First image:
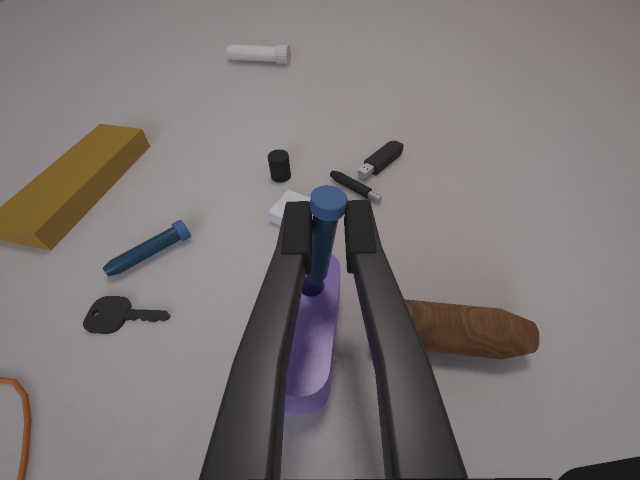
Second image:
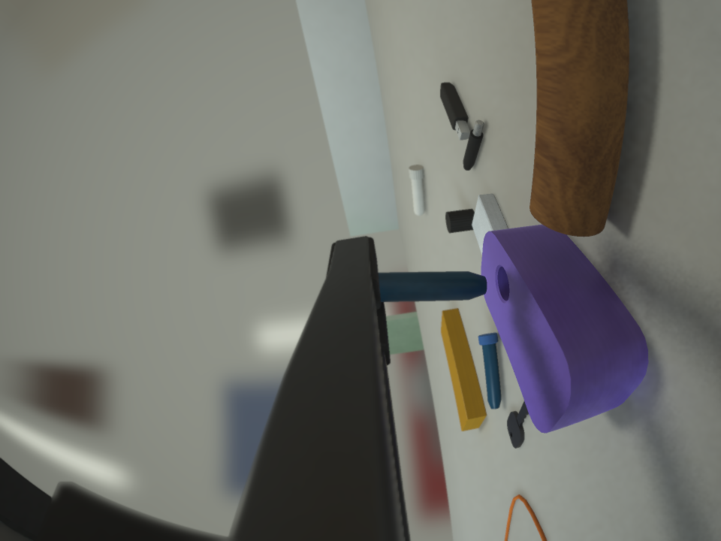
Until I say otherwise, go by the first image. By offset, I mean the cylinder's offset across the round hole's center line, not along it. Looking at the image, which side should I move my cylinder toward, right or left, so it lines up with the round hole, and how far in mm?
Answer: Left, 2 mm
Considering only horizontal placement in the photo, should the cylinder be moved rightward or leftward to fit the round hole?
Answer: It should be moved leftward.
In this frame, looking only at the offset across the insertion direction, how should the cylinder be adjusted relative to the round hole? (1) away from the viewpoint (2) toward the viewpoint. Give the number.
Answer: 1
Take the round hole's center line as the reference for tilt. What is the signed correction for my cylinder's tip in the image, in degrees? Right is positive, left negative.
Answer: 8°
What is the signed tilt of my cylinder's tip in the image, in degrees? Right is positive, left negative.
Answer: -8°
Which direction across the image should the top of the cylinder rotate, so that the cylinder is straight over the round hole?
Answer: Left
